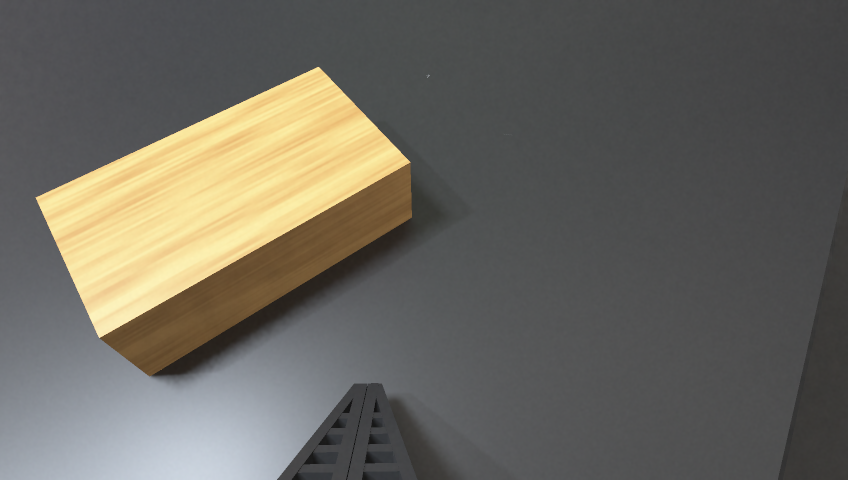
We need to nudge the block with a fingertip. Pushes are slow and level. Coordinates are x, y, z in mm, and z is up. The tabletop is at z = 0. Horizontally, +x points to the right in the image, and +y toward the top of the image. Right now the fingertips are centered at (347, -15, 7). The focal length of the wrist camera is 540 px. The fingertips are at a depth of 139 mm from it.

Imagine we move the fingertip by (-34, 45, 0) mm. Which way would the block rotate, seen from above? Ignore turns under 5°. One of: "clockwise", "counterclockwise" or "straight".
straight

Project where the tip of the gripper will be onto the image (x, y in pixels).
(263, 248)

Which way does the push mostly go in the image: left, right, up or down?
up
